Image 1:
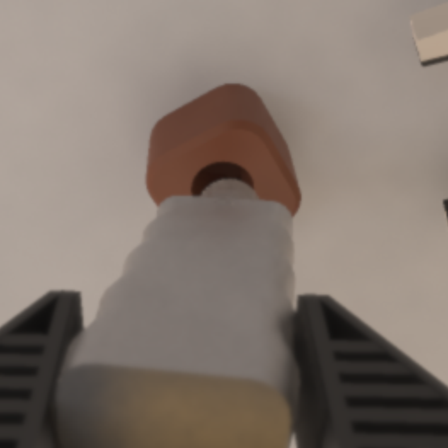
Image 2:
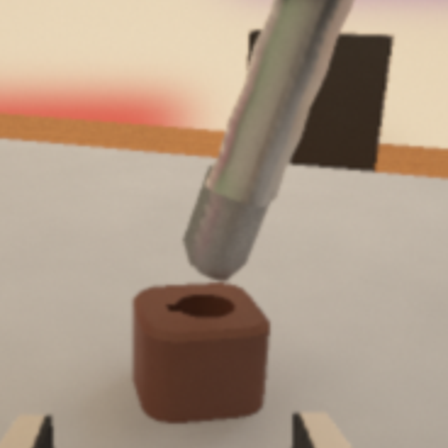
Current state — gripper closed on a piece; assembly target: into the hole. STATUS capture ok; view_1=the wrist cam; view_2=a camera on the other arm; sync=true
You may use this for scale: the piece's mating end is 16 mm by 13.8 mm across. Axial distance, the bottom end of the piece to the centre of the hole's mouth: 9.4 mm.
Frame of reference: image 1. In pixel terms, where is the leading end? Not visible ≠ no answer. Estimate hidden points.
(231, 203)
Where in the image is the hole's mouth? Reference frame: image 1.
(222, 189)
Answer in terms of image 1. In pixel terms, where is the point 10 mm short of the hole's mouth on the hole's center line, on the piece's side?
(224, 211)
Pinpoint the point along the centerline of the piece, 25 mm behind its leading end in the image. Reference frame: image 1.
(221, 238)
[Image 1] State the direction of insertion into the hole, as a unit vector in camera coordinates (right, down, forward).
[0.03, -0.53, 0.85]
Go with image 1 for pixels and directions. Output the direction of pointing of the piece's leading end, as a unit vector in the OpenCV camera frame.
[0.17, -0.28, 0.95]
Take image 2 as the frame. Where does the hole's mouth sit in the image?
(205, 305)
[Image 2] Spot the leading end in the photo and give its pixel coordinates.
(211, 273)
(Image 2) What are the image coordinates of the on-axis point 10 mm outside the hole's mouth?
(206, 268)
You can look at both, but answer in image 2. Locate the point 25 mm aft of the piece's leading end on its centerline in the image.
(248, 174)
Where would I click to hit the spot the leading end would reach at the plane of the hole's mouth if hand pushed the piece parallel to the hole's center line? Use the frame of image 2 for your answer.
(210, 308)
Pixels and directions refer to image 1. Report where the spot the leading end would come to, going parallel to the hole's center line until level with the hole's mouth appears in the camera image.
(228, 183)
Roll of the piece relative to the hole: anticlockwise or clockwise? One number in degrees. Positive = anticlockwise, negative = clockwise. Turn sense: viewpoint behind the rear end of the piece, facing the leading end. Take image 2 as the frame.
-31
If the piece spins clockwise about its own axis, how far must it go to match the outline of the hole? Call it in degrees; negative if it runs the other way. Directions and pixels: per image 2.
-31
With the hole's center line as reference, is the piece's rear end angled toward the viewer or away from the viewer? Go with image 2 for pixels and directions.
Away
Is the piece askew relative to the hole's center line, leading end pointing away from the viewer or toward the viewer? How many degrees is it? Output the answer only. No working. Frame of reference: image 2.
Toward, 3°
